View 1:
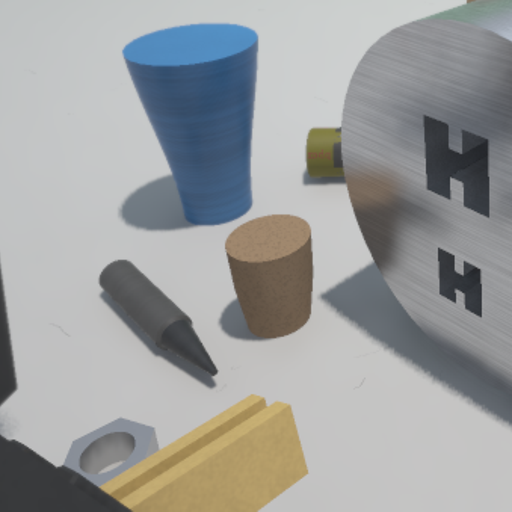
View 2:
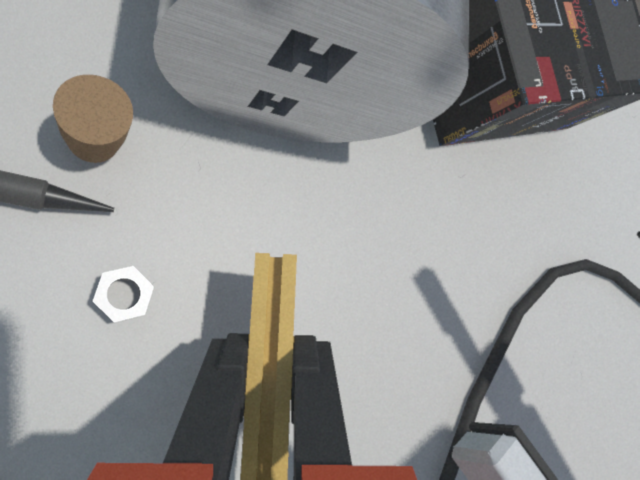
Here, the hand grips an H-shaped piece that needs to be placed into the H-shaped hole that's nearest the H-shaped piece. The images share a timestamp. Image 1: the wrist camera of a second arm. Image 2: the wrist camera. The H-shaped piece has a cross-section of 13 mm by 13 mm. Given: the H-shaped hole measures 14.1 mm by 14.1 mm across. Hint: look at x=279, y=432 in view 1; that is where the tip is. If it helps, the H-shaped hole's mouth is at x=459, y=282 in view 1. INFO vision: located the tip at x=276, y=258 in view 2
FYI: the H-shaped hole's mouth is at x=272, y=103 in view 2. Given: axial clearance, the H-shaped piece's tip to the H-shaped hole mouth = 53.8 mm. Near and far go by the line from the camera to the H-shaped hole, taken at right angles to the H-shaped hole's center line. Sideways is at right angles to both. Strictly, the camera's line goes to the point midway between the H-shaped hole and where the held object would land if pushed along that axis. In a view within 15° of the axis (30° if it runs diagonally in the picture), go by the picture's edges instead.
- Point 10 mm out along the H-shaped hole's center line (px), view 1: x=430, y=304
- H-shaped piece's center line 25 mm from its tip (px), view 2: x=272, y=336
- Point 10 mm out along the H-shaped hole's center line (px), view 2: x=270, y=130
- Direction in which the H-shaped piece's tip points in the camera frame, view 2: [0.03, -0.96, 0.27]
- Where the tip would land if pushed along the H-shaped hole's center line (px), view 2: x=290, y=105
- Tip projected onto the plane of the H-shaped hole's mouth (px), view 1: x=476, y=282
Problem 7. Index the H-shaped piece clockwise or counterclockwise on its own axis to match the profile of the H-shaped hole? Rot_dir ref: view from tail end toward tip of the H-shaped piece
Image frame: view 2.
Clockwise
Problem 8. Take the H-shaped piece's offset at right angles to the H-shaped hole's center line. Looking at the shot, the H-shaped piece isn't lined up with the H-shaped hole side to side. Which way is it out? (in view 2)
Right
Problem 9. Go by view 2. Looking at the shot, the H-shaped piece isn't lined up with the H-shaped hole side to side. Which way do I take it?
Left
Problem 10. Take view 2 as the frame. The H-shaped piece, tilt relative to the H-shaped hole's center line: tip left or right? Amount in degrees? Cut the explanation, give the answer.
2 degrees left
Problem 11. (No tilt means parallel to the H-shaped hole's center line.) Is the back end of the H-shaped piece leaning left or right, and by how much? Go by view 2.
Right, 2°
